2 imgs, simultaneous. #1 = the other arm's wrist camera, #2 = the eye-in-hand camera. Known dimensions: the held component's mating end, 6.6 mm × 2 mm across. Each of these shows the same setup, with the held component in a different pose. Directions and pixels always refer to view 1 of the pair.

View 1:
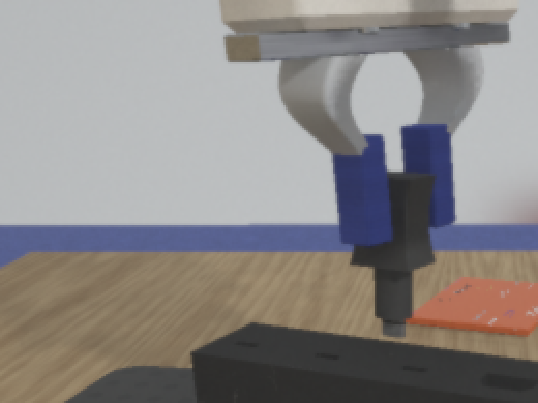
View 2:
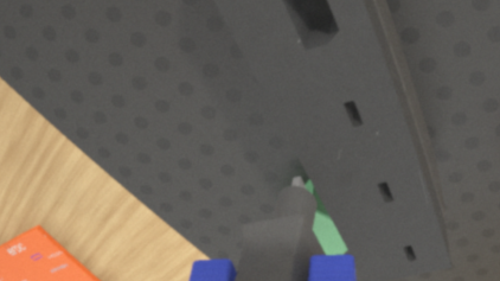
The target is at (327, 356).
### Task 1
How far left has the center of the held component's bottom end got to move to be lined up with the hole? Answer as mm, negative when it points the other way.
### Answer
19

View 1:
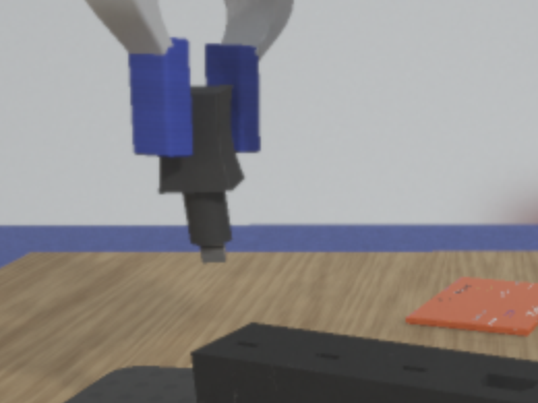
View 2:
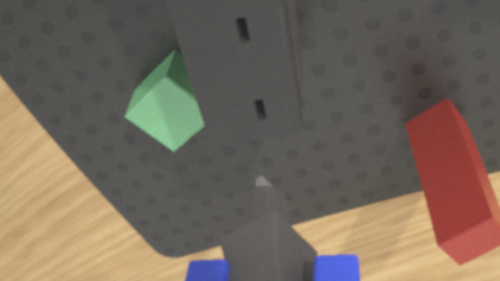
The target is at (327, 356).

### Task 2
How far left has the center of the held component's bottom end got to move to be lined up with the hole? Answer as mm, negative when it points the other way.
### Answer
-27

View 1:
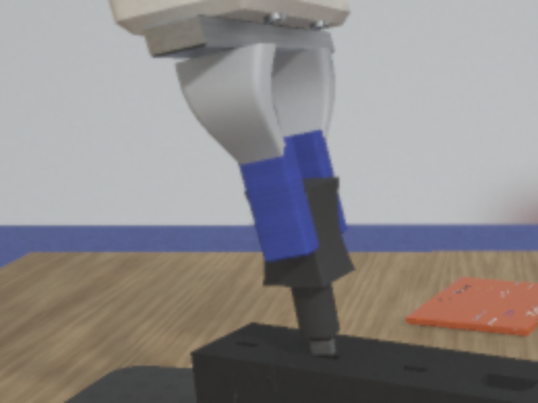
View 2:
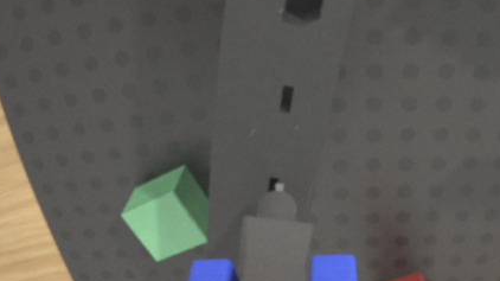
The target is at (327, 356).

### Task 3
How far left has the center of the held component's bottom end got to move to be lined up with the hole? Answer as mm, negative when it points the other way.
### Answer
-1

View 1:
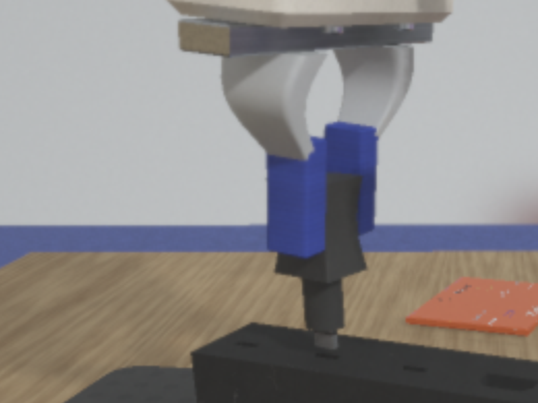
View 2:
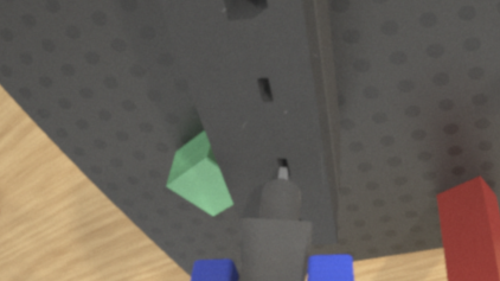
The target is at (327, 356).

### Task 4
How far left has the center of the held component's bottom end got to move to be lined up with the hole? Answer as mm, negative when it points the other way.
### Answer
0
